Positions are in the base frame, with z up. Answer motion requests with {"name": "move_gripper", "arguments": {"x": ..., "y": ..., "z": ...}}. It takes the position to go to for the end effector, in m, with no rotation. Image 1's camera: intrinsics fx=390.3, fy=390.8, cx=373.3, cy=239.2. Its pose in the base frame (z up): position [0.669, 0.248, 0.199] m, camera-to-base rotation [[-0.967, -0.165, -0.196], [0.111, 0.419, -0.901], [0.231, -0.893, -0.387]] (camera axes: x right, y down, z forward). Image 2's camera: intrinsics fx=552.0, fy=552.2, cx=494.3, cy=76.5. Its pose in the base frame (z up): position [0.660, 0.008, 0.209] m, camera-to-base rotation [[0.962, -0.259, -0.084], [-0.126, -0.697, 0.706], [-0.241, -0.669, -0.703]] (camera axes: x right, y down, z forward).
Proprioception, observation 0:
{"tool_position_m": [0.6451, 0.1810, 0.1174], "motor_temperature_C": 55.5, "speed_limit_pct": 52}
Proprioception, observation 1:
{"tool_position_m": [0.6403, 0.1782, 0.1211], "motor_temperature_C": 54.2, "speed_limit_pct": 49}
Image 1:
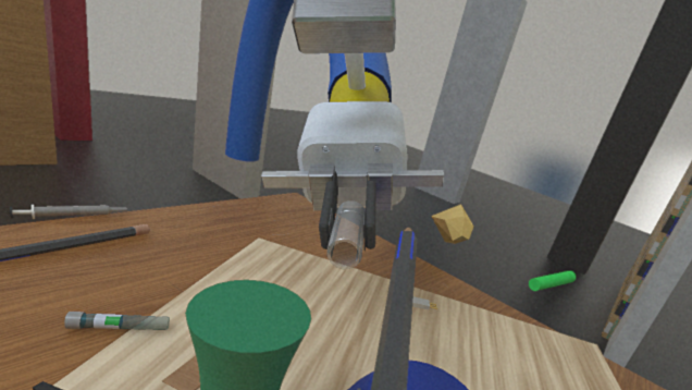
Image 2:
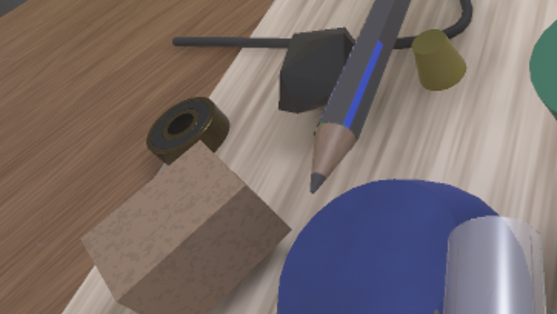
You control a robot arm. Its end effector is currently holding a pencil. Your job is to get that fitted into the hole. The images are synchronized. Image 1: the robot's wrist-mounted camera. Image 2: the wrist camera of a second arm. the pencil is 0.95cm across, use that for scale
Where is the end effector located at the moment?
[0.6403, 0.1782, 0.1211]
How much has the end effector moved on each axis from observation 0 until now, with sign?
[-0.0048, -0.0028, 0.0037]
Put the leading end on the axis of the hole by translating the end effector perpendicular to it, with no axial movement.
{"name": "move_gripper", "arguments": {"x": 0.6687, "y": 0.1736, "z": 0.0976}}
